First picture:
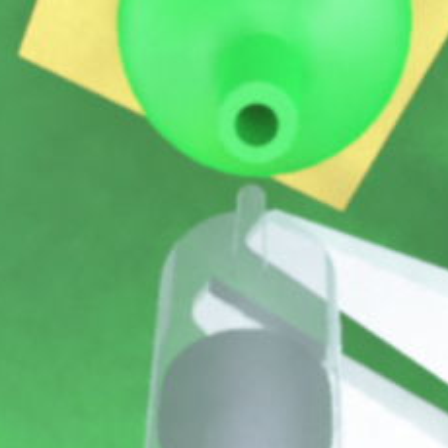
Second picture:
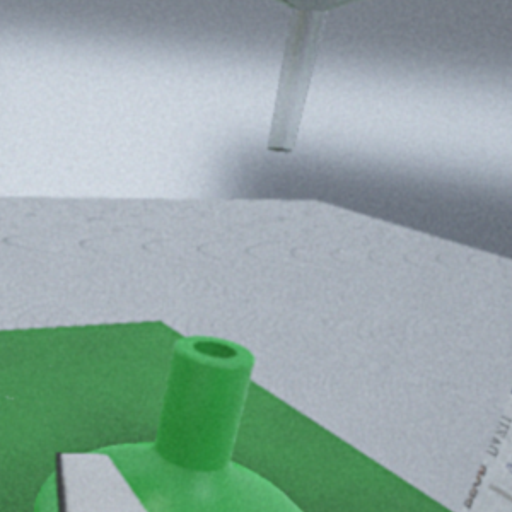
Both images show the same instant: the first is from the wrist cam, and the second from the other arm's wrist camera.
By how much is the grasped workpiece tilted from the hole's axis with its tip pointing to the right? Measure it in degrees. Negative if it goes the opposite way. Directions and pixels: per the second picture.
+1
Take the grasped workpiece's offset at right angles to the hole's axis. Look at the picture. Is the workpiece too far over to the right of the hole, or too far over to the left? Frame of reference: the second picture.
right
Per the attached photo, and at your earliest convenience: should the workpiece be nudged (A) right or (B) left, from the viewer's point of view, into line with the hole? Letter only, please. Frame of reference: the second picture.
B
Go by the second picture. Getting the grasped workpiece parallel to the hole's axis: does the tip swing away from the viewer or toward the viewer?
toward
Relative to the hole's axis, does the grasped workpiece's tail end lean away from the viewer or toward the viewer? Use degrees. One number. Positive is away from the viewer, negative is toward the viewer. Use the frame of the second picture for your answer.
-4
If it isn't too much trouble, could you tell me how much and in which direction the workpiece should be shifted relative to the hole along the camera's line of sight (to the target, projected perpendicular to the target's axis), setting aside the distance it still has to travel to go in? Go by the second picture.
3 mm toward the camera
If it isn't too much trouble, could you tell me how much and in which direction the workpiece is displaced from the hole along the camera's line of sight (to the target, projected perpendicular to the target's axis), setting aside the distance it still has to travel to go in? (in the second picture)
3 mm away from the camera
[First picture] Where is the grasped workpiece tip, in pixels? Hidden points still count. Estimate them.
(251, 196)
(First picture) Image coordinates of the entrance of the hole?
(256, 125)
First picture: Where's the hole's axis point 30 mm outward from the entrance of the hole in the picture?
(249, 228)
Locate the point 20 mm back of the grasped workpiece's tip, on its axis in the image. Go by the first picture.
(248, 288)
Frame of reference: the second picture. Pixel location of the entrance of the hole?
(214, 349)
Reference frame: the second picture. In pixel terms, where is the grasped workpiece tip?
(280, 149)
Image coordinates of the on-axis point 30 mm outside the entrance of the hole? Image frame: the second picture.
(260, 145)
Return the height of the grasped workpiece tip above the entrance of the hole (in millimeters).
29
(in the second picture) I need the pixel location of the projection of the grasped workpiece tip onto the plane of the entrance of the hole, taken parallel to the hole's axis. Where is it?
(233, 346)
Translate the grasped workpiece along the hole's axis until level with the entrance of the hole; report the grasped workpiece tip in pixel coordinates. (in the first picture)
(258, 97)
